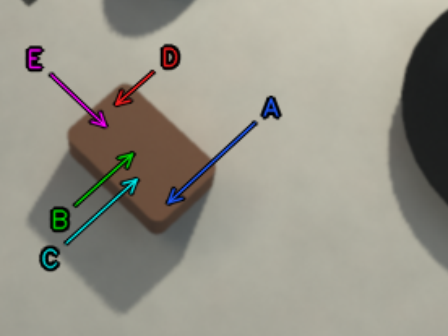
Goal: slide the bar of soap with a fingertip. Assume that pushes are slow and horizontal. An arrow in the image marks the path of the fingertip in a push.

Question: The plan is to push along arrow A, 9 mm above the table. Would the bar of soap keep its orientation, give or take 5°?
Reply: No.
